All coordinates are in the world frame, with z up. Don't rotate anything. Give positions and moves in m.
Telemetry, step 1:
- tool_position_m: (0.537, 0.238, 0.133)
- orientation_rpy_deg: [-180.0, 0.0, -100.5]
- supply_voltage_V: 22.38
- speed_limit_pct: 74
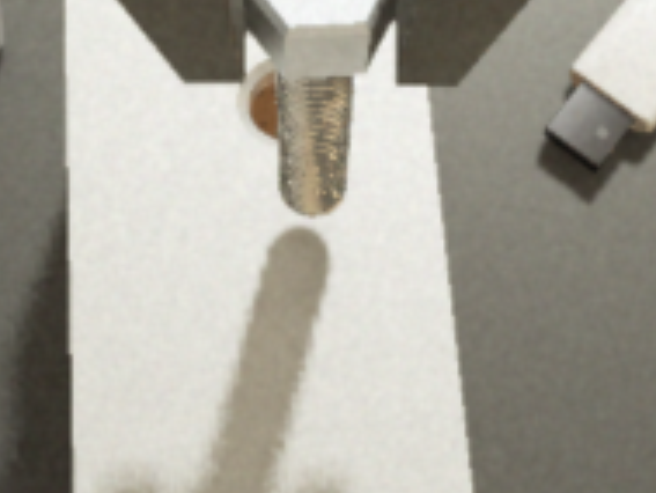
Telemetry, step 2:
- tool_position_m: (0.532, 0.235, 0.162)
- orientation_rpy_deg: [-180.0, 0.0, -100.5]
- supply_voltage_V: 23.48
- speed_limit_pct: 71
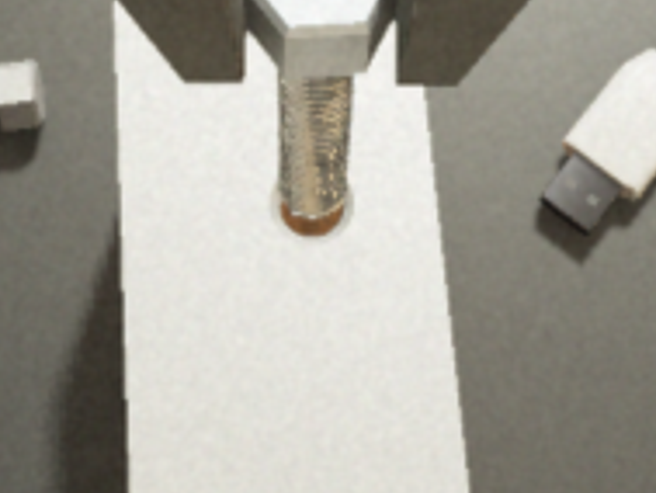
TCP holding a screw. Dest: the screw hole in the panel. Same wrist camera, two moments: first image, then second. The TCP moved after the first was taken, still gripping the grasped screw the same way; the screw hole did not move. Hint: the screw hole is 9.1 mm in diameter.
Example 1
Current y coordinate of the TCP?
0.235
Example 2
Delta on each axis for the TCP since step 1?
(-0.005, -0.003, 0.029)
